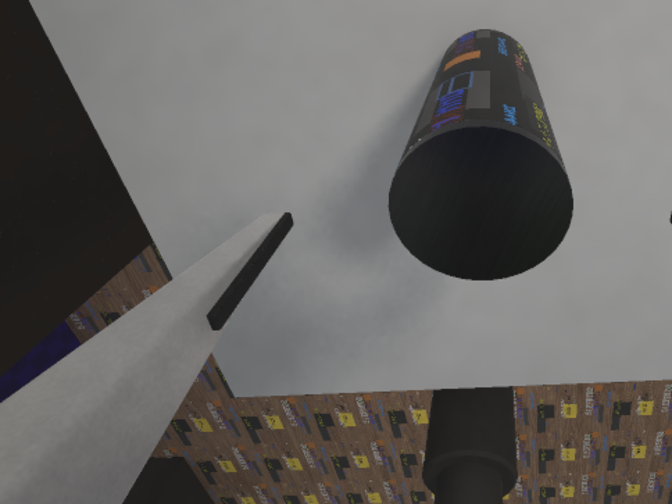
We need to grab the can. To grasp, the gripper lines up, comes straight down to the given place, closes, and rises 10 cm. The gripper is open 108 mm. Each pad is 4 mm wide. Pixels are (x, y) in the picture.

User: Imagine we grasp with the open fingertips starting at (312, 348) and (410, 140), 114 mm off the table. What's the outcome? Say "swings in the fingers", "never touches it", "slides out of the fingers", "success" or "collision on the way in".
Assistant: collision on the way in
